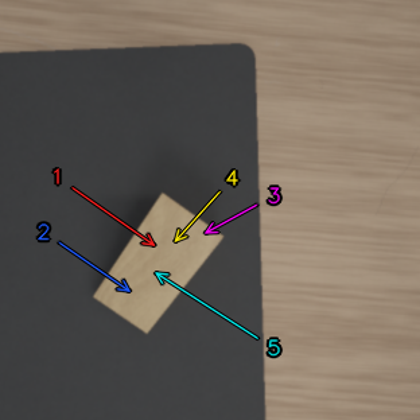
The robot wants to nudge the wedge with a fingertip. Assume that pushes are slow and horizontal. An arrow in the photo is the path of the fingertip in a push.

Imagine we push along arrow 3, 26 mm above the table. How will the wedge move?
It slides along with almost no turn.
